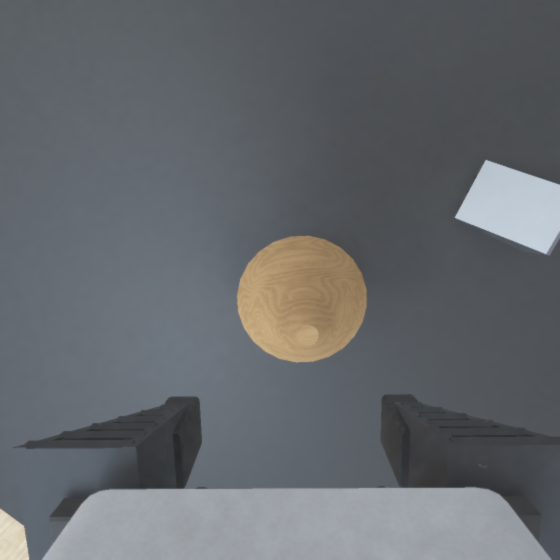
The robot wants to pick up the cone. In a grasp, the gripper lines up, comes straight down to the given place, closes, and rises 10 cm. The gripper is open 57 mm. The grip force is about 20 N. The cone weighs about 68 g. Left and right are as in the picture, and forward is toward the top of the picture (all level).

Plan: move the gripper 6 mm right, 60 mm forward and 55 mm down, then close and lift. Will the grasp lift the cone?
No

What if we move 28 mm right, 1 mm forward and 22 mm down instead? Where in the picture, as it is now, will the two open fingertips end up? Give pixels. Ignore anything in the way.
(289, 385) and (441, 384)

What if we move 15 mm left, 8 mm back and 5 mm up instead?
(150, 452) and (333, 450)

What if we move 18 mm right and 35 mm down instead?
(265, 375) and (405, 374)
